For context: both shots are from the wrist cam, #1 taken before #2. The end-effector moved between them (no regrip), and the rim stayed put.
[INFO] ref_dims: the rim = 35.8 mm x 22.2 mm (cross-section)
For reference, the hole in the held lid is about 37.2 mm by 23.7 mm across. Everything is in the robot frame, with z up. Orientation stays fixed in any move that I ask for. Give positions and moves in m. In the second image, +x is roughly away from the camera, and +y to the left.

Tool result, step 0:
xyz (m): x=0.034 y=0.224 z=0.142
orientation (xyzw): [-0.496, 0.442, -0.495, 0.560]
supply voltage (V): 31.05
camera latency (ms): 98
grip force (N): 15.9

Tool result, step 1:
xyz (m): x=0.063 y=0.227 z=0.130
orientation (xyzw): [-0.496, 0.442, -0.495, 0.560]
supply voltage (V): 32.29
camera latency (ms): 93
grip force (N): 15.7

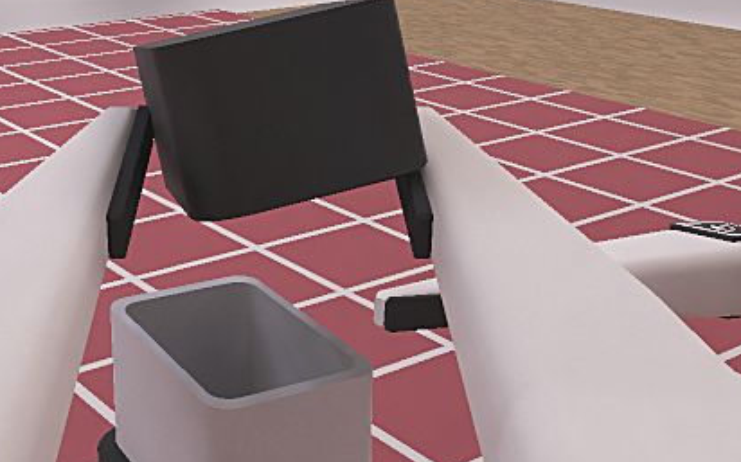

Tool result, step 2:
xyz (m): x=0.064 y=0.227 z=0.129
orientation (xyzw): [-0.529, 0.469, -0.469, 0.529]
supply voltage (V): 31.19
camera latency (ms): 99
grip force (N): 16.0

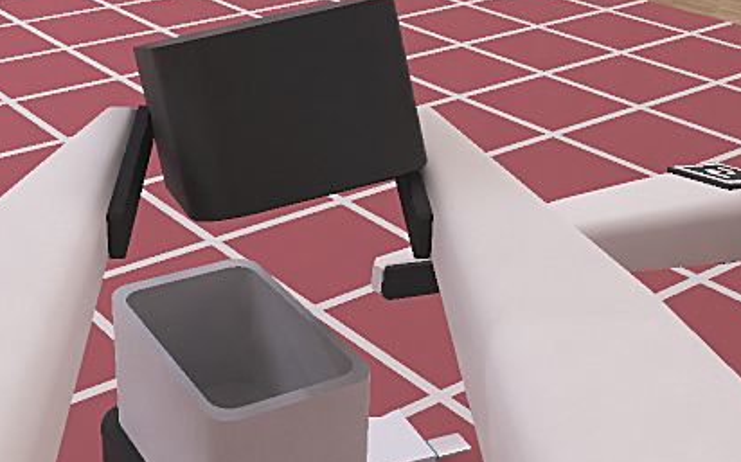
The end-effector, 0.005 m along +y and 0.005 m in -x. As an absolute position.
x=0.059 y=0.232 z=0.129

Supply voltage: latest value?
31.19 V

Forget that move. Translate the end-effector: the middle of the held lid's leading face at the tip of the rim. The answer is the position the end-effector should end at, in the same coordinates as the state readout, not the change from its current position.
x=0.058 y=0.233 z=0.110
